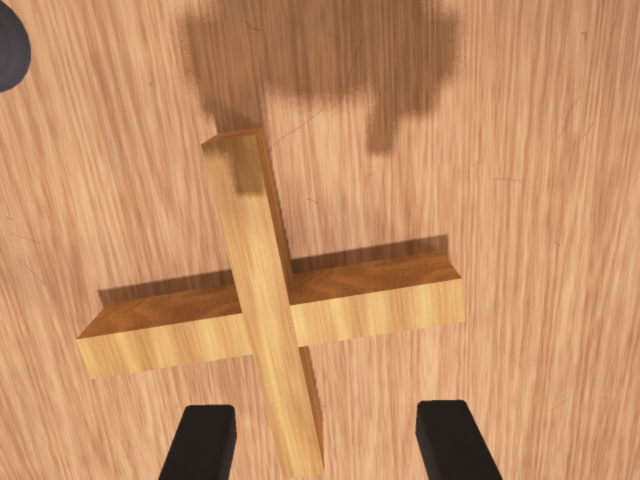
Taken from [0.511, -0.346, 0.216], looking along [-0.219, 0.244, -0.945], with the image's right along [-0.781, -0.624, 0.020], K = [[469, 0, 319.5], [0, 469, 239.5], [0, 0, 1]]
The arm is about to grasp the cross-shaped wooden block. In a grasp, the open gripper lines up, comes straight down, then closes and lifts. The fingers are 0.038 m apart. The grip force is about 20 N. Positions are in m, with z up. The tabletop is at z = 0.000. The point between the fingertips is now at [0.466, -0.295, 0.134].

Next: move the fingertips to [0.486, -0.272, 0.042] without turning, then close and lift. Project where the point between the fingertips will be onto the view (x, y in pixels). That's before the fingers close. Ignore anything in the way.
[244, 270]

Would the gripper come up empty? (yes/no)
yes

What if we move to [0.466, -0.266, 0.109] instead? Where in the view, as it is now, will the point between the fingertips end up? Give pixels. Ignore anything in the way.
[258, 422]

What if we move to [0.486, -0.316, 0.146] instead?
[312, 323]

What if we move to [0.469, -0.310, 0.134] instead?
[360, 360]

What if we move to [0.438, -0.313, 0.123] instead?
[463, 392]

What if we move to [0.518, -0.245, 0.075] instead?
[105, 312]
